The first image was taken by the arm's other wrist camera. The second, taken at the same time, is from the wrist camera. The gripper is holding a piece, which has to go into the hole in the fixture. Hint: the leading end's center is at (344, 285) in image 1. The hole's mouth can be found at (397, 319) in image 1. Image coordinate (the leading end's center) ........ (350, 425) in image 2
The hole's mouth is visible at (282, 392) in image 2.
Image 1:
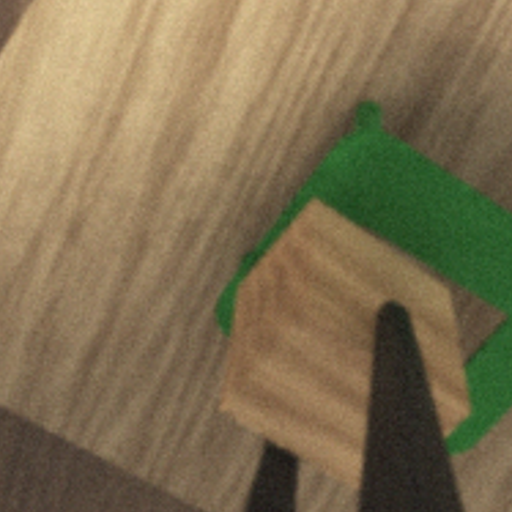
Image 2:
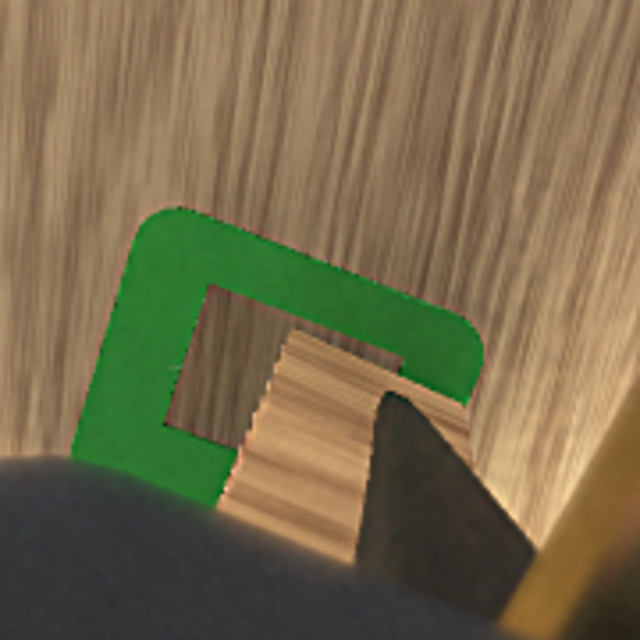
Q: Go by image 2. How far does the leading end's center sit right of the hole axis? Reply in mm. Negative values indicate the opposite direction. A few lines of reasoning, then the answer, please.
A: Leading end at (350, 425), hole at (282, 392)
Gap along the axis ≈ 0.9 mm
Pushed straight in, it lands at (351, 423)
Its miss has a component of 72.1 px right
Scale that way ≈ 6.06 px/mm
Offset = 72.1 / 6.06 = 11.9 mm
So: 11.9

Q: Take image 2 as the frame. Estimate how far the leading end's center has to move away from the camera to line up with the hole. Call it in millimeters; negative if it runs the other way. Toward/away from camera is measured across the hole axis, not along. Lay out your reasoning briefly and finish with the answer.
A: Image 2: leading end at (350, 425), hole at (282, 392)
Image 1: leading end at (344, 285), hole at (397, 319)
Let g be the gap along the axis, d the offset away from image 2's camera, and s the offset to the right in image 2
s ≈ 11.9 mm
In image 2 it looks 2.5 mm out along the axis: 0.27 g + 0.96 d - 0.12 s = 2.5
In image 1 it looks -6.2 mm out along the axis: 0.56 g - 0.76 d - 0.32 s = -6.2
Solving: g = 0.9 mm, d = 3.8 mm
So: -3.8

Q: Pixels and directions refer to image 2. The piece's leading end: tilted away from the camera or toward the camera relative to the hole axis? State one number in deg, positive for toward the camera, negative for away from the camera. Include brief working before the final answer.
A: If it were straight, the piece would be seen about 17° from end-on
It's seen about 19° from end-on
Its rear end leans 19 - 17 = 2° away from the camera, so its leading end points toward the camera
So: 2

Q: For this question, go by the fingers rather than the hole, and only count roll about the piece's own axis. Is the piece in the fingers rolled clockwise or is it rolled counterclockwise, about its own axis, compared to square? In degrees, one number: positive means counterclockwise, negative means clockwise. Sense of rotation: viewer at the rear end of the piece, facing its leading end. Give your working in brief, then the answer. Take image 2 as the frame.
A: Across its leading end, its midline runs from (270, 389) to (429, 459)
Square in the fingers, that would run from (270, 389) to (429, 459)
So it's rolled about 0°
So: 0

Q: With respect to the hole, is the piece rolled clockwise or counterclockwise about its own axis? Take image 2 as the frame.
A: Clockwise
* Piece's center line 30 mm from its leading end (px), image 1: (345, 385)
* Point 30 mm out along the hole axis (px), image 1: (398, 426)
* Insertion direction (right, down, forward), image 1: [-0.01, -0.42, 0.91]
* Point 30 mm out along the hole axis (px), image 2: (268, 448)
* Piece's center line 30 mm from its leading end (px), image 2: (341, 494)
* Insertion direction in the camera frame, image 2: [0.00, -0.38, 0.92]
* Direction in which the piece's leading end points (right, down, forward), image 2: [0.04, -0.41, 0.91]
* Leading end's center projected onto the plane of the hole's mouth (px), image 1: (344, 282)

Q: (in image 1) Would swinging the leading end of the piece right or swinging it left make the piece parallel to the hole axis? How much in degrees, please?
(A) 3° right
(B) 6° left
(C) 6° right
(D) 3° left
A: A
